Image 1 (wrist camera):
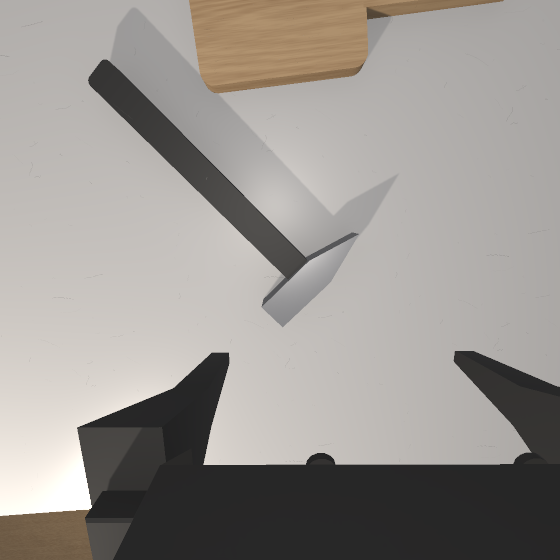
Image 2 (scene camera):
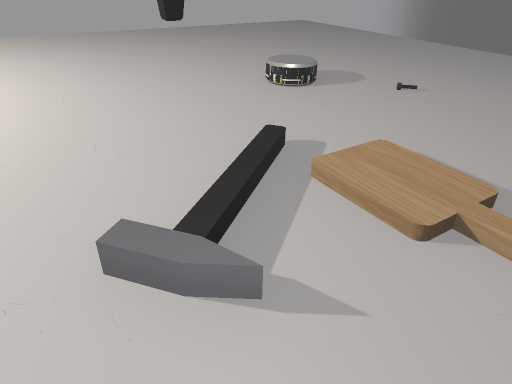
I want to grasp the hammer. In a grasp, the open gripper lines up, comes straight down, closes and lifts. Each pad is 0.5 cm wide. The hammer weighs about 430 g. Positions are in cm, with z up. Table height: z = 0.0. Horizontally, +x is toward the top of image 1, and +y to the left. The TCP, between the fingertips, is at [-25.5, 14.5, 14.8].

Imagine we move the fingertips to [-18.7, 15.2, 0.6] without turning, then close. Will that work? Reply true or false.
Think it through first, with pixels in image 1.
Open fingertips: [249, 200] and [357, 199]
Their height above the table: 0.6 cm
Way in: a finger hits the hammer at [241, 197].
Answer: false
